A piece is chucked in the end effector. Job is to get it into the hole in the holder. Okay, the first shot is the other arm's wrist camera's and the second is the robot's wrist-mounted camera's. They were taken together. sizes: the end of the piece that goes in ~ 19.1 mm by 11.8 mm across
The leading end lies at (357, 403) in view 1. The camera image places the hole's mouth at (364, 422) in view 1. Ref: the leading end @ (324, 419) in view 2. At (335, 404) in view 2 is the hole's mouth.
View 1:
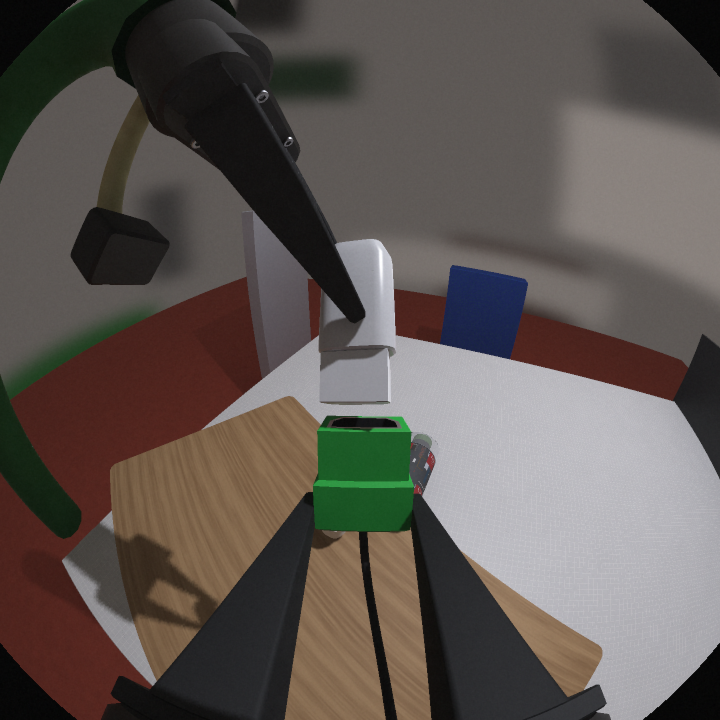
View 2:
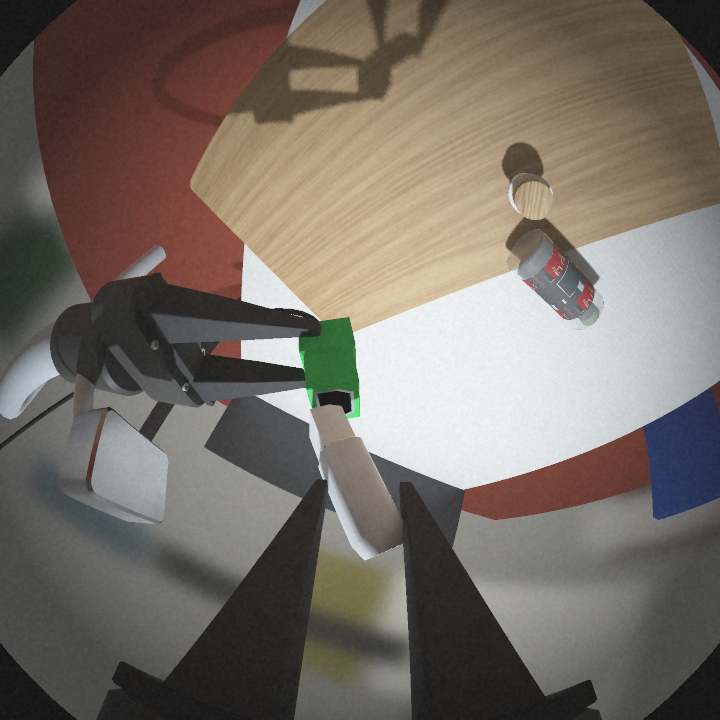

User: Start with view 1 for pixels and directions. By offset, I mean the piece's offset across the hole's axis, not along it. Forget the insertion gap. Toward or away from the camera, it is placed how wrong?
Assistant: Too much toward the camera
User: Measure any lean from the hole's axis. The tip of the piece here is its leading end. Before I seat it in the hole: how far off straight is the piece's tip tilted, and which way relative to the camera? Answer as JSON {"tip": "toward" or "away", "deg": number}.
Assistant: {"tip": "toward", "deg": 13}
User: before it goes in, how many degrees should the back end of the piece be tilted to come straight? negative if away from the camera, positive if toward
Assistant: +13°
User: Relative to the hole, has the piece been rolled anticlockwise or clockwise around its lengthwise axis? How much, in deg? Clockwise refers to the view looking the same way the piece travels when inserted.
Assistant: Clockwise, 11 degrees
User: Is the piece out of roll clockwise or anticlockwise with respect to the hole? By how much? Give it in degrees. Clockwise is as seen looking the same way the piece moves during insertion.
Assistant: Clockwise, 11 degrees
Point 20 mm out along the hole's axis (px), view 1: (365, 358)
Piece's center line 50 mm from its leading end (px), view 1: (358, 253)
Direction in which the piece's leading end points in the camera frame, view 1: [0.00, 0.98, -0.21]
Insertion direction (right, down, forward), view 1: [-0.01, 1.00, 0.02]
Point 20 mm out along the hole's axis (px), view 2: (343, 452)
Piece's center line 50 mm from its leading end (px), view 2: (382, 547)
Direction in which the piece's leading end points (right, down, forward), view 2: [-0.40, -0.69, 0.60]
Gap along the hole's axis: 6.8 mm
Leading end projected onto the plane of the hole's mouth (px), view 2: (322, 404)
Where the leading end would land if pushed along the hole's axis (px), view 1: (357, 426)
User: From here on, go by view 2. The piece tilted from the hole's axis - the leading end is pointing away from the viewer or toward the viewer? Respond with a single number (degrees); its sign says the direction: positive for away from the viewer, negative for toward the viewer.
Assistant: 1
